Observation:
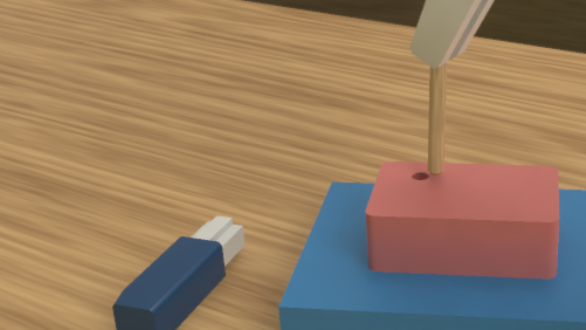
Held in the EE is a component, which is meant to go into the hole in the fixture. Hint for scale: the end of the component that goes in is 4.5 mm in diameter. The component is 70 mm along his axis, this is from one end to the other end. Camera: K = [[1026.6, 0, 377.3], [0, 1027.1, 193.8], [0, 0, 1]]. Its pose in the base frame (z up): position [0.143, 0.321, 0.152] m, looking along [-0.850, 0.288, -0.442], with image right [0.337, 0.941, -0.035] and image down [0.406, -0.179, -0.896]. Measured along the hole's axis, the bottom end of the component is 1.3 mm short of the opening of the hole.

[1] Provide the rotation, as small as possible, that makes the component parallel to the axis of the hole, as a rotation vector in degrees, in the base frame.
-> [3, 2, 0]
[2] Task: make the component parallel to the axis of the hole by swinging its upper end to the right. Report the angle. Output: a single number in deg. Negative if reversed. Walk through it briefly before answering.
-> Tip at (435, 172)
20 mm back along its center line: (437, 103)
If it were straight, that would be at (434, 105)
The difference has a component of 2.6 px to the right
At about 3.74 px/mm, that's 2.6 / 3.74 = 0.7 mm
Its upper end leans asin(0.7 / 20) = 2° that way, so its tip points to the left
So: -2
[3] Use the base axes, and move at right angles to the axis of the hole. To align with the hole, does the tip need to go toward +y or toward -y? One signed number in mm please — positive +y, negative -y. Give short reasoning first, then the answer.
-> Move to the right ≈ -4.3 mm, along [0.37, 0.93, 0.00]
Move further from the camera ≈ 0.8 mm, along [-0.93, 0.37, 0.00]
y: -4.3 × 0.93 + 0.8 × 0.37 = -3.7 mm
So: -3.7
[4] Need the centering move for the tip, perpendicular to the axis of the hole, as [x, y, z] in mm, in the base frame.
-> [-2.3, -3.7, 0.0]
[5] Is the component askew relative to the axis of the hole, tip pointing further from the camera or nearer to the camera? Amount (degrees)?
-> 3° nearer
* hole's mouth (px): (420, 175)
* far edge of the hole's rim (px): (420, 172)
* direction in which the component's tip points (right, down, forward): [0.00, 0.92, 0.39]
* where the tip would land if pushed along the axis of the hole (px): (435, 176)
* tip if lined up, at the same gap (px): (420, 171)
